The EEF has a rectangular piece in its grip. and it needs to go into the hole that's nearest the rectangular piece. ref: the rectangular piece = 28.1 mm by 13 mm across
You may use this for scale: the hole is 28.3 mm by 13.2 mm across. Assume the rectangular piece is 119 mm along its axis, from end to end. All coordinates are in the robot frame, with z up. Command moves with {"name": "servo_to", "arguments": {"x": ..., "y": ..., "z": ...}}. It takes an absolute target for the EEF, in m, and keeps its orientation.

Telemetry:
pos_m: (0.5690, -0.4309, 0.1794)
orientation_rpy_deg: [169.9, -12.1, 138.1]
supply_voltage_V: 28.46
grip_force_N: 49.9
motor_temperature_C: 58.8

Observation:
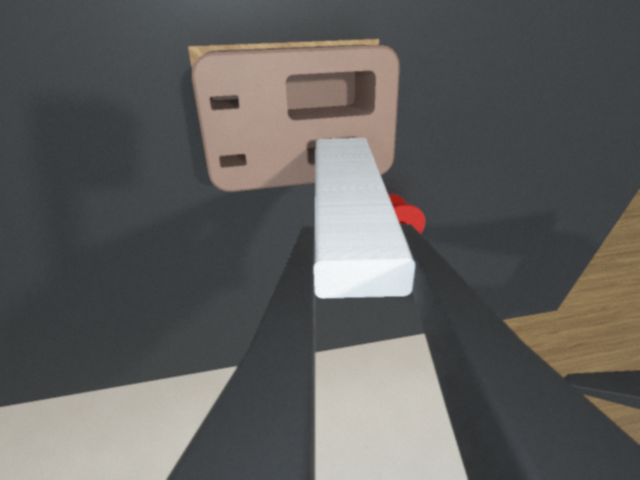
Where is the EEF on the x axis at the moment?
0.5690 m

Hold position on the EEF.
{"name": "servo_to", "arguments": {"x": 0.5690, "y": -0.4309, "z": 0.1794}}
